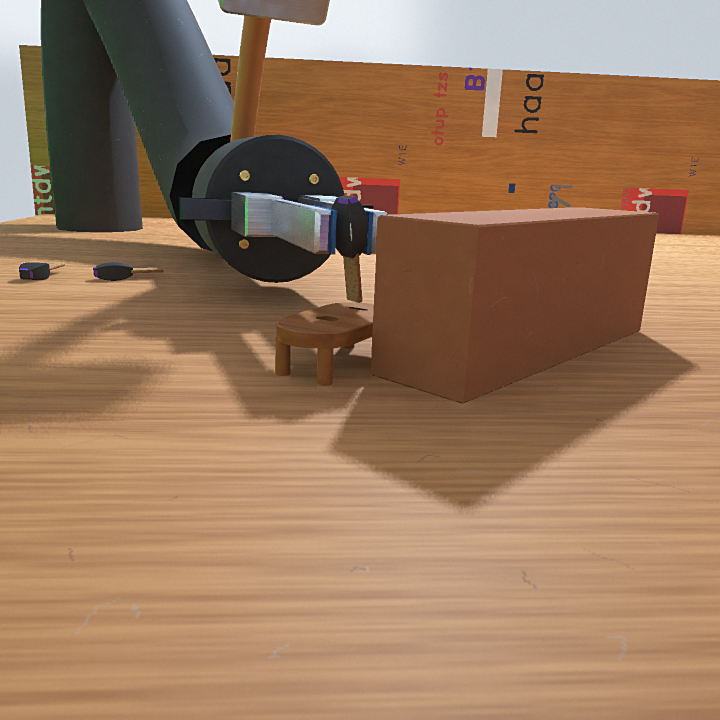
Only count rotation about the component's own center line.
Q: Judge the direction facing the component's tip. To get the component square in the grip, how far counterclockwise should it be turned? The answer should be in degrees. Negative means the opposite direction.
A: 25
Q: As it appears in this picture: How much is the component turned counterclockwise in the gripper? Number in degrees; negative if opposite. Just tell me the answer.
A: 25
